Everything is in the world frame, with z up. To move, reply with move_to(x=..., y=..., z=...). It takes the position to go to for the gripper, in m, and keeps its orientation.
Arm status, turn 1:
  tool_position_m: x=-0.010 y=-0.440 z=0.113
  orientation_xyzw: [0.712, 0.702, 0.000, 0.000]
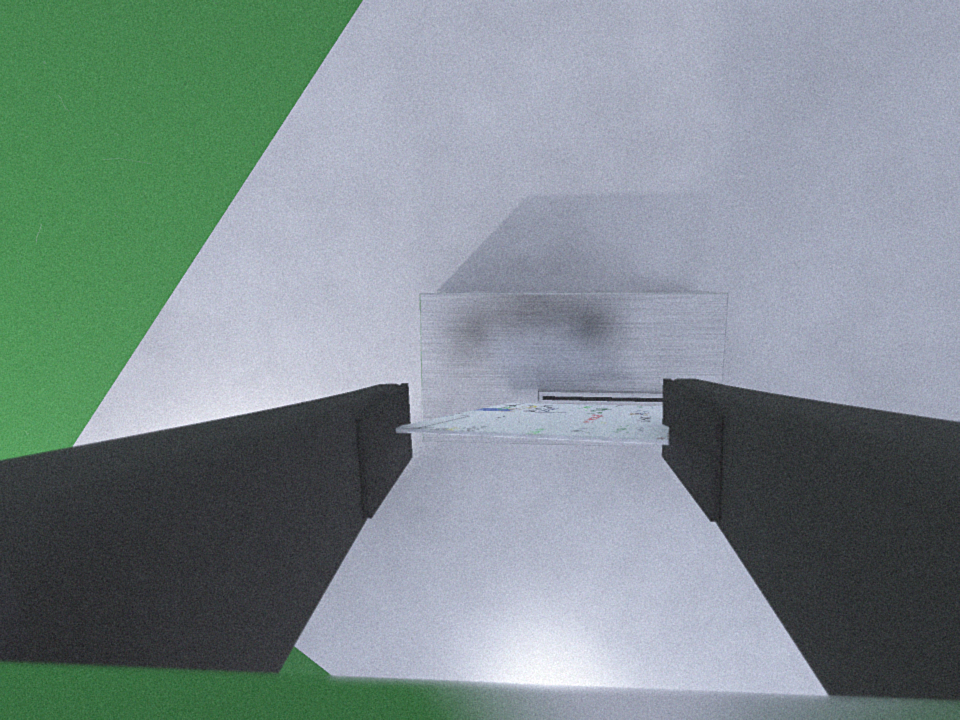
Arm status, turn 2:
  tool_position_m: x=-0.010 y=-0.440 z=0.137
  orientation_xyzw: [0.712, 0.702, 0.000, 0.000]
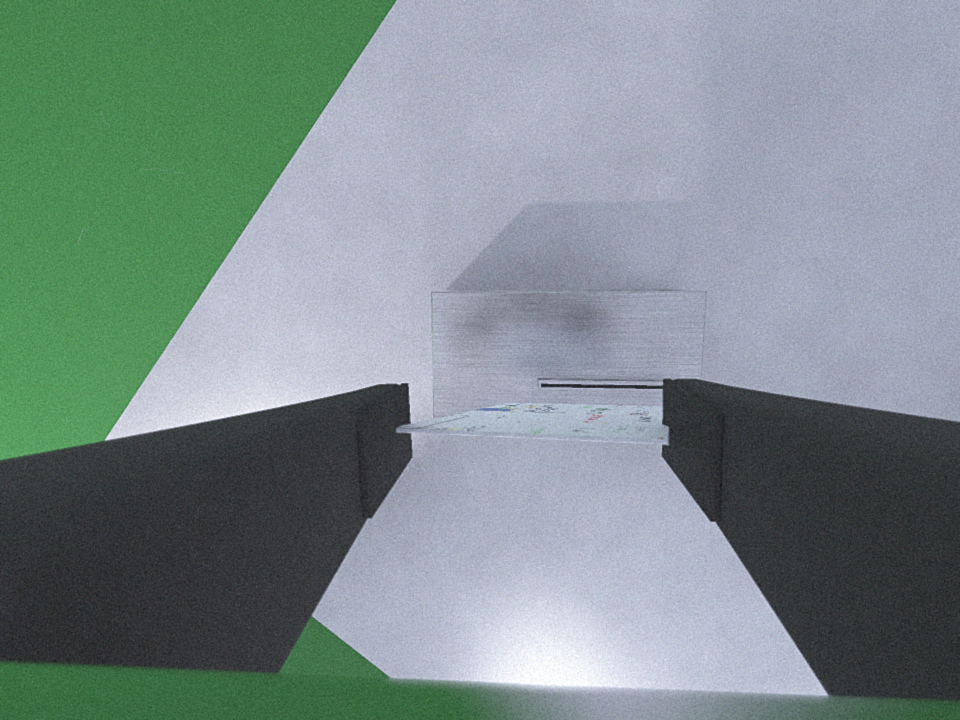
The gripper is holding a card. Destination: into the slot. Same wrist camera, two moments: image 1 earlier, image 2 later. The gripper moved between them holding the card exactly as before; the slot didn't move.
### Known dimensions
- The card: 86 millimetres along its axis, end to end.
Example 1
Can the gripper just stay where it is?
move_to(x=-0.010, y=-0.440, z=0.137)

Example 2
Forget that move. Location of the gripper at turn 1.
x=-0.010 y=-0.440 z=0.113
